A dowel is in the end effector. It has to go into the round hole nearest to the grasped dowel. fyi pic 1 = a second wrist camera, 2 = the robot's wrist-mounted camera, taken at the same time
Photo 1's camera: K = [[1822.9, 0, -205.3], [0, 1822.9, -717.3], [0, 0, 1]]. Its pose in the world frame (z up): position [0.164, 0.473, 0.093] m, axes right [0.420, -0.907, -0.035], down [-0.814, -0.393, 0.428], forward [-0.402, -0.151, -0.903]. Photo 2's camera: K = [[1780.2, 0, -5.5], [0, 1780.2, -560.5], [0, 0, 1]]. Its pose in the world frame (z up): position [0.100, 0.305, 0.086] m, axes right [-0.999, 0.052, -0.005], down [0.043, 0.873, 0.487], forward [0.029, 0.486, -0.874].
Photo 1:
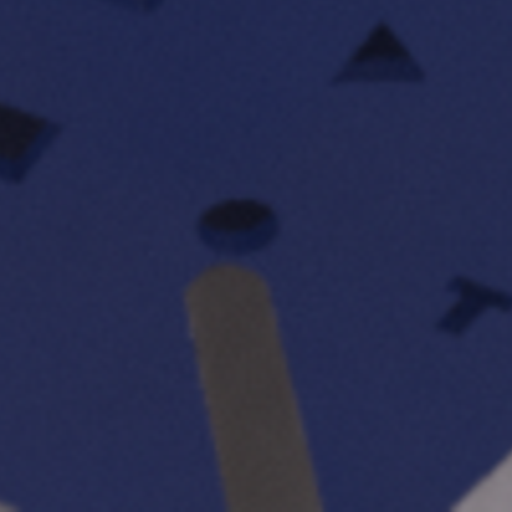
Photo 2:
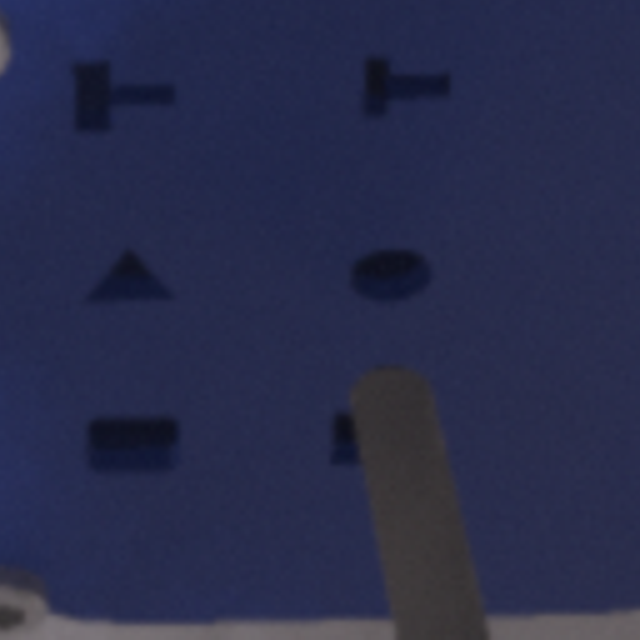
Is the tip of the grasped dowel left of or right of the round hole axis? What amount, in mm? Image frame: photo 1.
left, 1.5 mm
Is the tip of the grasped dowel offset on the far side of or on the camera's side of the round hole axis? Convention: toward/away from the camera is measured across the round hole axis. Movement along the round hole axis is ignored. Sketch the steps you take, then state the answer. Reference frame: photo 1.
Photo 1: leading end at [223, 280], round hole at [238, 227]
Photo 2: leading end at [388, 381], round hole at [390, 275]
Let g be the gap along the axis, d the offset away from photo 1's camera, and s the offset to the right in photo 1
s ≈ -1.5 mm
In photo 1 it looks 2.7 mm out along the axis: 0.8 g + 0.6 d = 2.7
In photo 2 it looks -1.5 mm across the axis (right is positive): 0.89 d - 0.46 s = -1.5
Solving: g = 5.2 mm, d = -2.5 mm
Answer: camera's side
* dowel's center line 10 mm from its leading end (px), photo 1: [261, 449]
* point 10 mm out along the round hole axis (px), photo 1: [269, 380]
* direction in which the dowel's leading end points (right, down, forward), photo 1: [0.00, -0.45, 0.89]
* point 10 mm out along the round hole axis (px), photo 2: [423, 430]
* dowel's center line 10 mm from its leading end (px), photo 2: [423, 545]
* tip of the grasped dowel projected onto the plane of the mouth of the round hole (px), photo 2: [372, 303]
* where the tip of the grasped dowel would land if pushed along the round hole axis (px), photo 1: [208, 204]
